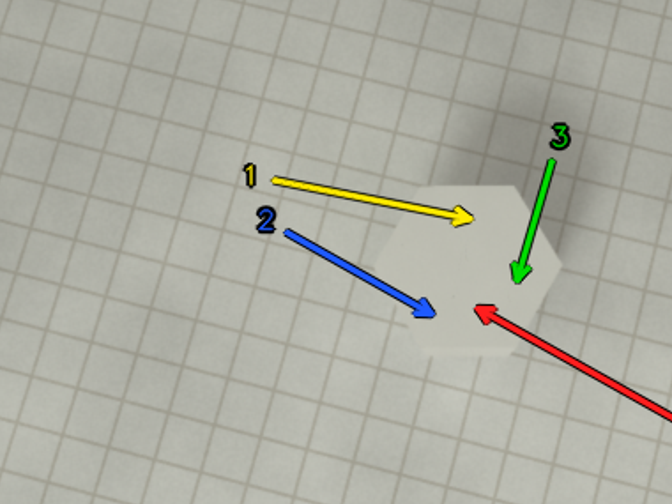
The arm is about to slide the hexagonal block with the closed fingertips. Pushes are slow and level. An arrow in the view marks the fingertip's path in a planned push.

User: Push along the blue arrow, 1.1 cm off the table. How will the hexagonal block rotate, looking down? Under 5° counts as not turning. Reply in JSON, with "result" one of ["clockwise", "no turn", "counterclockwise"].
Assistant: {"result": "counterclockwise"}

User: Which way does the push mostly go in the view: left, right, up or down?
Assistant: right
